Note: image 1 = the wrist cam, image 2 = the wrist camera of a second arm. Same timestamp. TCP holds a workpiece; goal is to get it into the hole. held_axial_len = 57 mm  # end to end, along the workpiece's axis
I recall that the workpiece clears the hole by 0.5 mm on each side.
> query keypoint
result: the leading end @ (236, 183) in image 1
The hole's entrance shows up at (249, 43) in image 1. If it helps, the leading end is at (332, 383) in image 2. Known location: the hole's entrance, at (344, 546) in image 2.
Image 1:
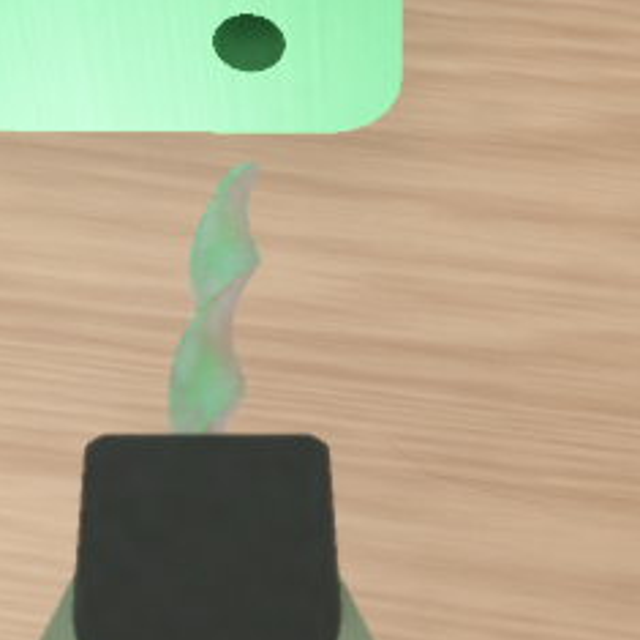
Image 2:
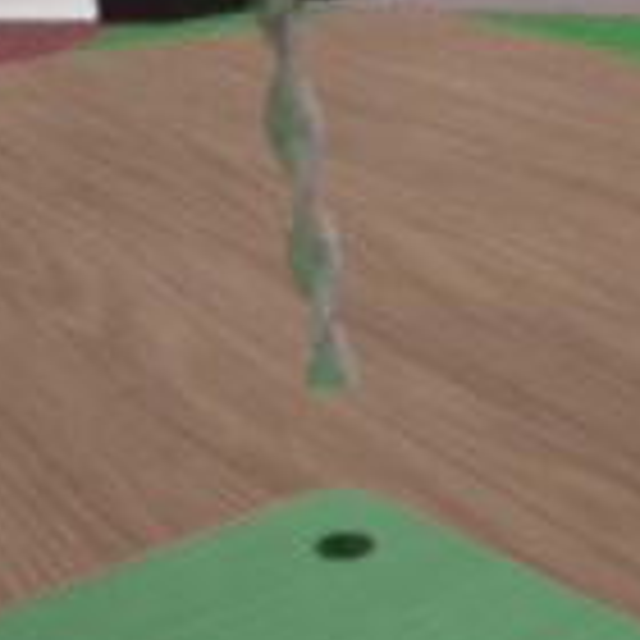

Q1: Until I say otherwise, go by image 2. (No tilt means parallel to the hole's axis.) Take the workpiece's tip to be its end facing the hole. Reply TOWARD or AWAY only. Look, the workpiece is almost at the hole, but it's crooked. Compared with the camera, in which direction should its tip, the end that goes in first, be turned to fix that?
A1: TOWARD

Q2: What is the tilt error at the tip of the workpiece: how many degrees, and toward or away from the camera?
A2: 3° away from the camera

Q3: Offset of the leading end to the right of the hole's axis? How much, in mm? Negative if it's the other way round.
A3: -0.2

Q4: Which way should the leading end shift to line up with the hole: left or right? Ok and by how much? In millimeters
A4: 0.2 mm right

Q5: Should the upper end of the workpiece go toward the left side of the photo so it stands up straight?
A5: No

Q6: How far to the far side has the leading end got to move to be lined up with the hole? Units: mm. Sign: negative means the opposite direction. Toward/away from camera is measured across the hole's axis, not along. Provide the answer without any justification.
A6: -0.3

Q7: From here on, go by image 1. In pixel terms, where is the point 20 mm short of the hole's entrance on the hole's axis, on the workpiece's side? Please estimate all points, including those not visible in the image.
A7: (223, 240)

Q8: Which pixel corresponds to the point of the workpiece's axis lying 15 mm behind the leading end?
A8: (213, 343)

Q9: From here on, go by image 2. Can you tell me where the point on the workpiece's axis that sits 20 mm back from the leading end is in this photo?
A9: (296, 151)

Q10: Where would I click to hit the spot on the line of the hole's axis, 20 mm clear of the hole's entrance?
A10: (330, 324)

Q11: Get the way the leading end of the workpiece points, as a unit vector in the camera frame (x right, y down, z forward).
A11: [0.11, 0.88, 0.46]

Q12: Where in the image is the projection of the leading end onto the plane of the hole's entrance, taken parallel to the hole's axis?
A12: (342, 544)

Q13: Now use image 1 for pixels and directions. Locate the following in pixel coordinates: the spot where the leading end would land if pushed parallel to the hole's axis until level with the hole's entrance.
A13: (253, 43)
